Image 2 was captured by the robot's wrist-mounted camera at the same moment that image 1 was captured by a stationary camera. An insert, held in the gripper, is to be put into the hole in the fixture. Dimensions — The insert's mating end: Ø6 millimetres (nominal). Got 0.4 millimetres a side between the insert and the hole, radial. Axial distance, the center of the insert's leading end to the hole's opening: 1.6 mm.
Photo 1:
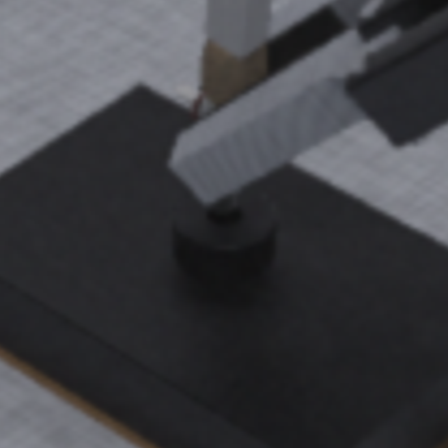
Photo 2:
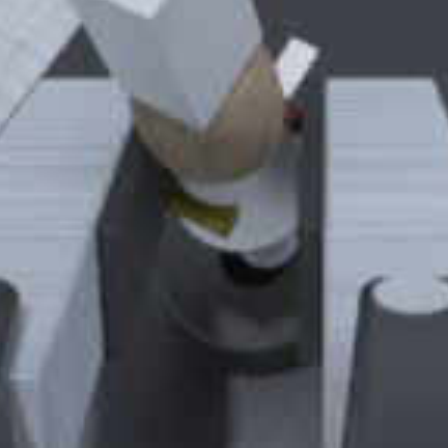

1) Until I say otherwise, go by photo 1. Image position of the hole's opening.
x=225, y=214

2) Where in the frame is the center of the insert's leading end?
x=220, y=202

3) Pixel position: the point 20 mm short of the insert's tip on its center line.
x=228, y=121

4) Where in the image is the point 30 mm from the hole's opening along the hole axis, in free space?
x=227, y=80

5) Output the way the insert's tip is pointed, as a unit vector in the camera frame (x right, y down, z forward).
[-0.01, 0.60, 0.80]

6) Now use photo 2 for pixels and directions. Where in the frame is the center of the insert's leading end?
x=268, y=238

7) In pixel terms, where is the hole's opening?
x=253, y=256

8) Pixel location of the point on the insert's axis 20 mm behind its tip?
x=235, y=163

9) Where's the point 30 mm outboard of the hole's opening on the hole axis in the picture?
x=235, y=111

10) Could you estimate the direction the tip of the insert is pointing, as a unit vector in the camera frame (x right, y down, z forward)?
[0.10, 0.39, 0.91]

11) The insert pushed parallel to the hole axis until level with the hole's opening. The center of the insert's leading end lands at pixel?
x=268, y=245

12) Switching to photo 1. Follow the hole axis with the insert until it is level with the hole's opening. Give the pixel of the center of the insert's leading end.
x=220, y=208

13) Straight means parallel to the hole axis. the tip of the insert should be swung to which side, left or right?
right

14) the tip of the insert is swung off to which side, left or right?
left

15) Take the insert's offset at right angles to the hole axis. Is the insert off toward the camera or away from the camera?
away from the camera

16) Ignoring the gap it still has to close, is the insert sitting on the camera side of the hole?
No

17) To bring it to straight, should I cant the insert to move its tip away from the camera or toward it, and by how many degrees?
Tip toward the camera, 7°

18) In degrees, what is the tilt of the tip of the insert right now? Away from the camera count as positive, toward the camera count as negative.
+7°
